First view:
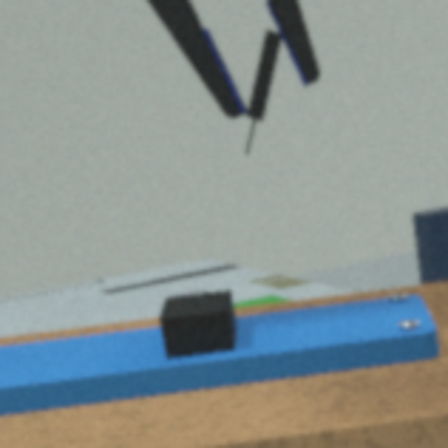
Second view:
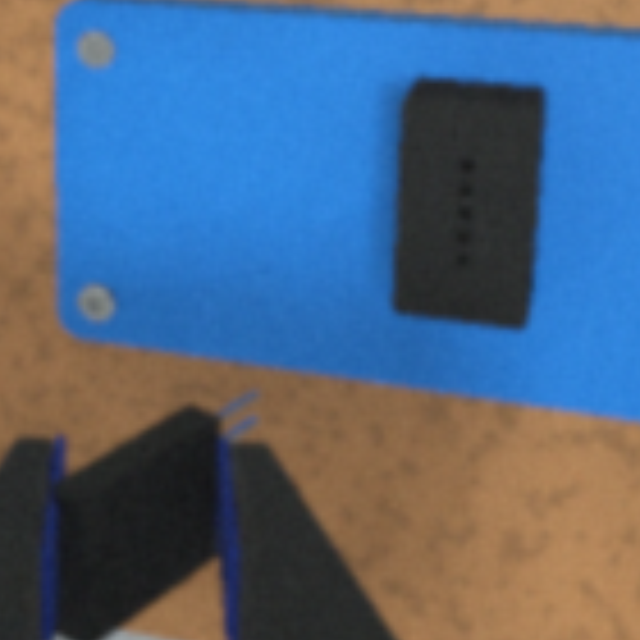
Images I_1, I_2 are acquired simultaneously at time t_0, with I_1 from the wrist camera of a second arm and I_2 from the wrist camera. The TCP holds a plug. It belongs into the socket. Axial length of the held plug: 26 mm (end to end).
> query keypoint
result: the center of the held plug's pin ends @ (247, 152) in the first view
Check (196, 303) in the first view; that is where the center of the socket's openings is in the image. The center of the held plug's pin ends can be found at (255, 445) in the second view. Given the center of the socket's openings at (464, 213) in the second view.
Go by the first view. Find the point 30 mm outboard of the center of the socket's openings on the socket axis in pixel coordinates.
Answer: (171, 158)

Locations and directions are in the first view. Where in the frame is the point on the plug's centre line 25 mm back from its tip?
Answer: (273, 34)

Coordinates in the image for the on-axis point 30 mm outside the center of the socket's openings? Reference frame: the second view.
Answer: (424, 326)

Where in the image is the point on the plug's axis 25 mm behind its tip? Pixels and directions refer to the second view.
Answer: (73, 566)

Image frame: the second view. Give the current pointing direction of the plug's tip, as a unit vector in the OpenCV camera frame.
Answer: [0.66, -0.20, 0.72]

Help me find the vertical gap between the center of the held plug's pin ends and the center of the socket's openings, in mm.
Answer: 28.1 mm

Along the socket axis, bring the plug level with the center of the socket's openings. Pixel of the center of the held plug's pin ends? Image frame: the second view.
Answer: (317, 326)

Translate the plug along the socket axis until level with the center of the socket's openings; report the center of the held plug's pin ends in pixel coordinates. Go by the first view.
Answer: (267, 282)

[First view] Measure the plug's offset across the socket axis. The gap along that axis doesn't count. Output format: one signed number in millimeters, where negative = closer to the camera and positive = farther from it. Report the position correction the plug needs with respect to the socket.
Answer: -13.9

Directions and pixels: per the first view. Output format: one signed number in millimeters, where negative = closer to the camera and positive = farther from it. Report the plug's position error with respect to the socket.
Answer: 13.9

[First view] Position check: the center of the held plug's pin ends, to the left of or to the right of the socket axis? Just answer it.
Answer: Right

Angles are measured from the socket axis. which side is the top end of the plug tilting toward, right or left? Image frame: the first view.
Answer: right

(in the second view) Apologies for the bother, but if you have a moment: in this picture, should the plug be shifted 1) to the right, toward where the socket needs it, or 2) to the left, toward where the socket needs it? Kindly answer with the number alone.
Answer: 1
